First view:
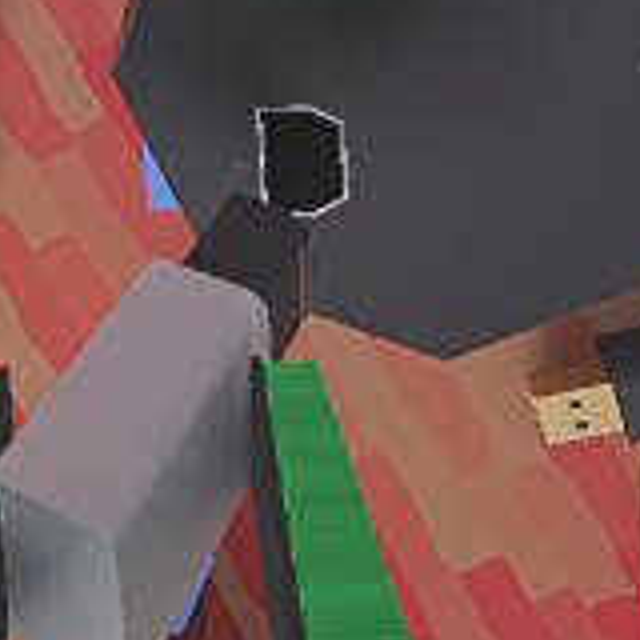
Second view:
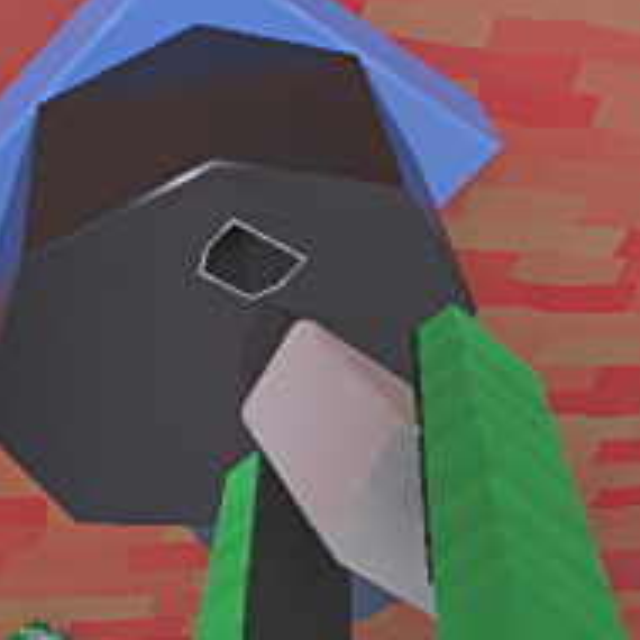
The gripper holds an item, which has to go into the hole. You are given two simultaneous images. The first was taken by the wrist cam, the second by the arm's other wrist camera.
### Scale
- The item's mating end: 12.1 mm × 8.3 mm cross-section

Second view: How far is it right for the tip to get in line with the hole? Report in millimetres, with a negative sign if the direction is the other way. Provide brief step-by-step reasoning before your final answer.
Tip at (285, 353), hole at (247, 262)
Gap along the axis ≈ 17.8 mm
Pushed straight in, it lands at (265, 245)
Its miss has a component of 20.8 px right
Scale that way ≈ 7.38 px/mm
Offset = 20.8 / 7.38 = 2.8 mm
=> -2.8
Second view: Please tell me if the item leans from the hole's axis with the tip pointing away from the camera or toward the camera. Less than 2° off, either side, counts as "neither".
away
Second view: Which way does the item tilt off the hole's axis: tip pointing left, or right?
left
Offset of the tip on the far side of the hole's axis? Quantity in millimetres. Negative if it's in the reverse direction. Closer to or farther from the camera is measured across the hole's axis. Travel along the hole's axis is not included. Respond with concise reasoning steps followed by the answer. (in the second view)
The second view: tip at (285, 353), hole at (247, 262)
The first view: tip at (276, 252), hole at (302, 161)
Let g be the gap along the axis, d the offset away from the second view's camera, and s the offset to the right in the second view
s ≈ 2.8 mm
In the second view it looks 11.0 mm out along the axis: 0.71 g + 0.7 d - 0.01 s = 11.0
In the first view it looks 8.4 mm out along the axis: 0.48 g - 0.62 d - 0.61 s = 8.4
Solving: g = 17.9 mm, d = -2.4 mm
=> -2.4
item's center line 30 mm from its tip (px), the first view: (119, 492)
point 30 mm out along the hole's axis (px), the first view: (321, 332)
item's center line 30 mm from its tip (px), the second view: (390, 475)
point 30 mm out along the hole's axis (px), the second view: (279, 464)
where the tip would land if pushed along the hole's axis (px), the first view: (270, 161)
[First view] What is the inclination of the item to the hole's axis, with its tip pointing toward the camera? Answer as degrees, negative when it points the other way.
8
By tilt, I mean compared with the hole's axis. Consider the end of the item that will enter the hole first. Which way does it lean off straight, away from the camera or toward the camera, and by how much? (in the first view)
Toward the camera, 8°
